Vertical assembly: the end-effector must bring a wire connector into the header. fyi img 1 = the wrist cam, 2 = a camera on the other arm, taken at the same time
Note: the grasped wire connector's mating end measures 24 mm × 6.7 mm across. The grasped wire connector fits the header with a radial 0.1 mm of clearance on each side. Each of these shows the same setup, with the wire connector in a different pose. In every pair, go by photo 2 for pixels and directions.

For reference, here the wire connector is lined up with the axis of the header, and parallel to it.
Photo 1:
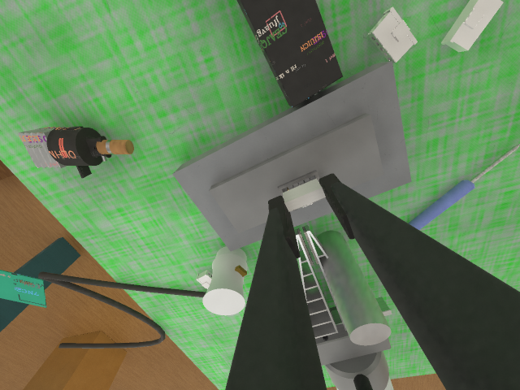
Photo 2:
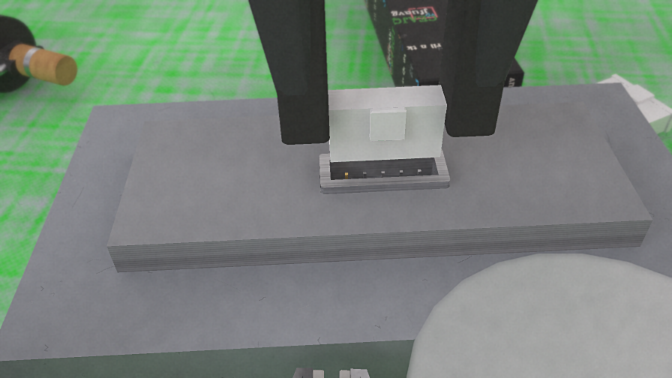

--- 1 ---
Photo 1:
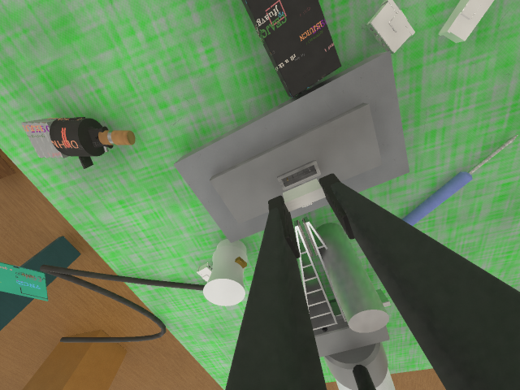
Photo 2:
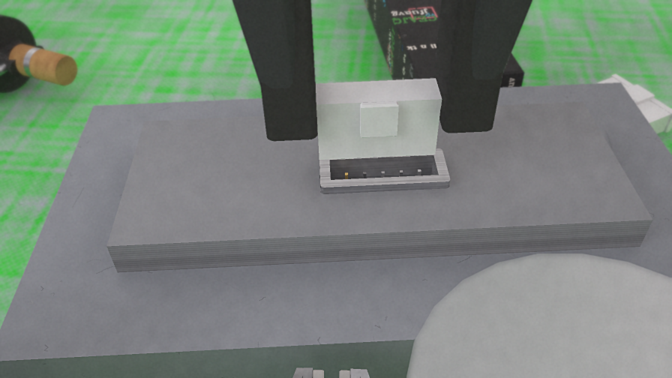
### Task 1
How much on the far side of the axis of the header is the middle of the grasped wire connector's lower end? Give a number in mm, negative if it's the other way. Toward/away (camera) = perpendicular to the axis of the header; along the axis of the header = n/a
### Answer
-5.2
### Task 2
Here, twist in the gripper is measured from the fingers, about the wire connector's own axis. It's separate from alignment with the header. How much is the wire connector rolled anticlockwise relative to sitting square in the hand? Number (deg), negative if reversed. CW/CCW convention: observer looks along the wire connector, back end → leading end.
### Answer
0.0
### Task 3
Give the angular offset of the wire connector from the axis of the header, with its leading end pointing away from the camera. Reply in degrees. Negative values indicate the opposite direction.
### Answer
0.0
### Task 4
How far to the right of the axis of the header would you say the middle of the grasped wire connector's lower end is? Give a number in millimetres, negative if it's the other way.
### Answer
-1.8
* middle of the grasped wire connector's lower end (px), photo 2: (375, 147)
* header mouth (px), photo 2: (383, 167)
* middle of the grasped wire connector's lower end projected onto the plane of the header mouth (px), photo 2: (374, 182)

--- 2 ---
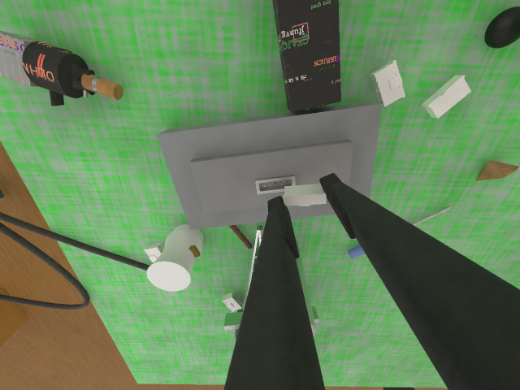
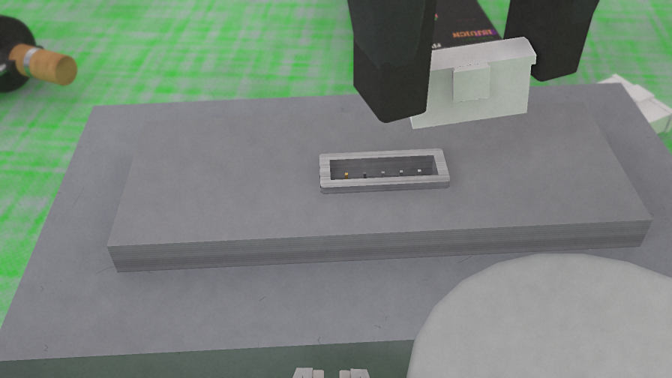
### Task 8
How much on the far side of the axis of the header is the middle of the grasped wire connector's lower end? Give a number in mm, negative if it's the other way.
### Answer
4.9
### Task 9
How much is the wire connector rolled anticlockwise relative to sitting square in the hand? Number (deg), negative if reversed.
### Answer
-18.6
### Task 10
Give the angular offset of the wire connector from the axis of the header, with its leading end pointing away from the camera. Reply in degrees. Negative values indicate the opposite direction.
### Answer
1.7
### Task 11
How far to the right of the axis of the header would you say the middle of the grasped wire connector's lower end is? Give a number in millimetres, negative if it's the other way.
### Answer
16.9
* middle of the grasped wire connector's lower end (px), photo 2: (466, 112)
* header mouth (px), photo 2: (383, 167)
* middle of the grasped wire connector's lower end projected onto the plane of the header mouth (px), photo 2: (458, 160)

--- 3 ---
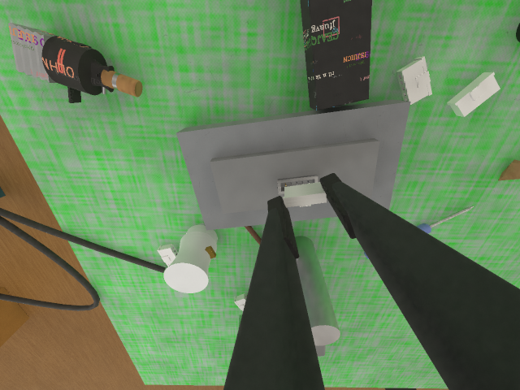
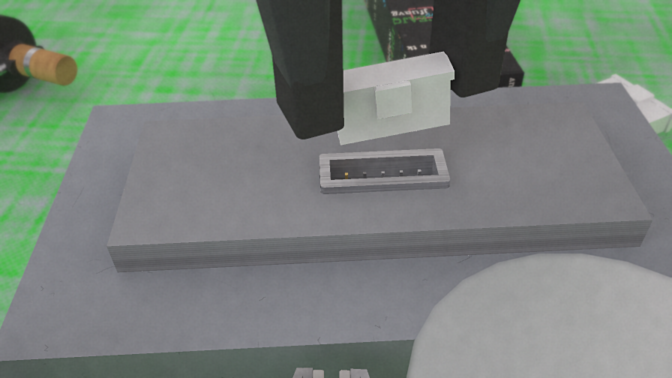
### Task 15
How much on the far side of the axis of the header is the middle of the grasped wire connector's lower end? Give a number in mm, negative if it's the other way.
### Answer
2.5
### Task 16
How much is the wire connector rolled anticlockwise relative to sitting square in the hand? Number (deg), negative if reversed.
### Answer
-13.9
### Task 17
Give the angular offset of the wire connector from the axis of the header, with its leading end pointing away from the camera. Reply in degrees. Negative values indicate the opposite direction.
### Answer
4.2
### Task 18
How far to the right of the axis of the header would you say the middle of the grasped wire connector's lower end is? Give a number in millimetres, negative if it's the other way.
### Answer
1.6
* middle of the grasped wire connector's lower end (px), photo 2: (392, 125)
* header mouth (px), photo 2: (383, 167)
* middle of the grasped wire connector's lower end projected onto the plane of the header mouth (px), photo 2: (390, 160)
